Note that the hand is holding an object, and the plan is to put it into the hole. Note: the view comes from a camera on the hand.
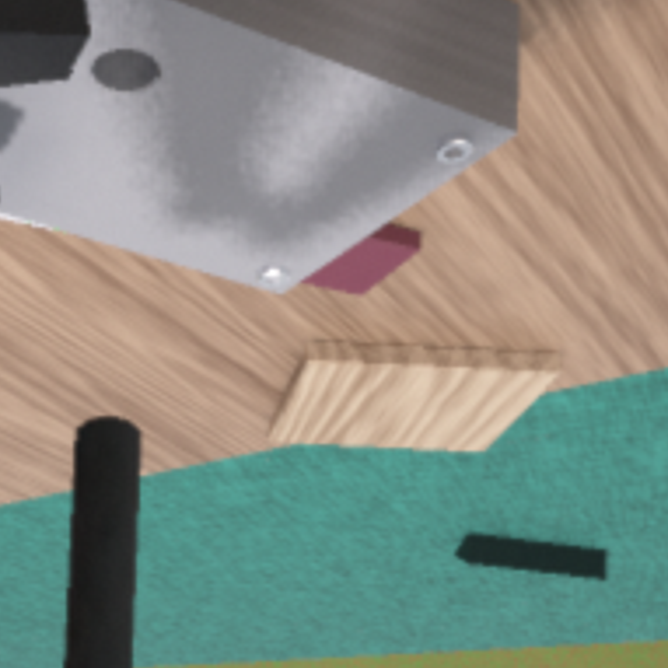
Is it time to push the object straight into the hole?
Yes. It's lined up and straight, so guide it straight in.
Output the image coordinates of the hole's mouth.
(124, 72)
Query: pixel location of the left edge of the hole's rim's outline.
(91, 71)
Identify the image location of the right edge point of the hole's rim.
(158, 73)
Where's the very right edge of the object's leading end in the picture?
(134, 426)
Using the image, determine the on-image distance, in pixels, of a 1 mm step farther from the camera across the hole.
5.3
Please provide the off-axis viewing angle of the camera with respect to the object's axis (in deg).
69°
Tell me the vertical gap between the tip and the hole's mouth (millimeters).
44.3 mm
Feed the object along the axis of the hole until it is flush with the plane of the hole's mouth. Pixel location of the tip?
(124, 72)
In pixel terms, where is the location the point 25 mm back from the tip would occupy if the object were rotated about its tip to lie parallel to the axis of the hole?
(99, 636)
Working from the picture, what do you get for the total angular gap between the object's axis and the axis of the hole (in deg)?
0°
